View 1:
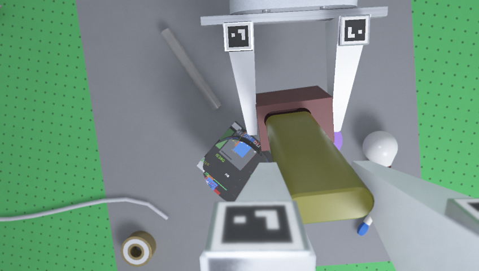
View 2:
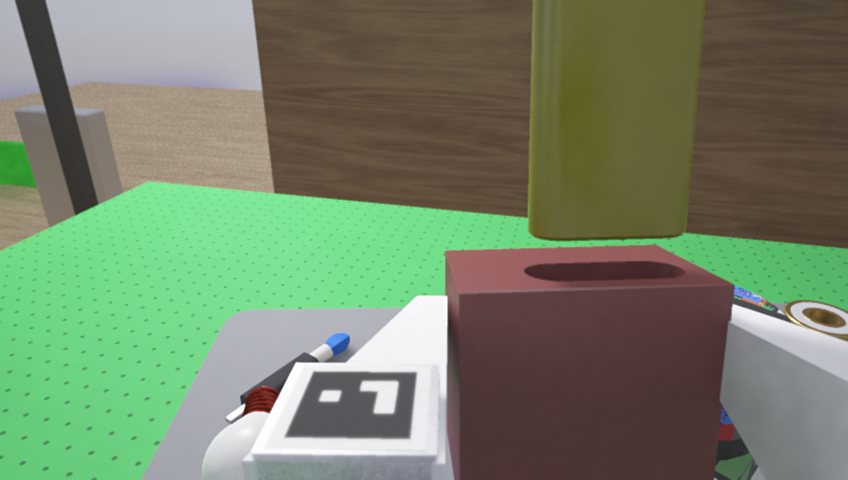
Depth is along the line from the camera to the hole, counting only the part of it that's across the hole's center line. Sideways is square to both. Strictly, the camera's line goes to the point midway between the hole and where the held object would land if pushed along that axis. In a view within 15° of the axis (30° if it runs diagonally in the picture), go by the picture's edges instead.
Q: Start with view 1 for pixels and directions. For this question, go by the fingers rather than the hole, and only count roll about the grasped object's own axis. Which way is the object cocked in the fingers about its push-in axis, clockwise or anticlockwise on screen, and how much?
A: anticlockwise, 6.1°
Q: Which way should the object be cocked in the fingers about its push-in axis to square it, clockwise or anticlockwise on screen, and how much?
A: clockwise, 6.1°
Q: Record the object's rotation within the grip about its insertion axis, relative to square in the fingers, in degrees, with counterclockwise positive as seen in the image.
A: +6.1°
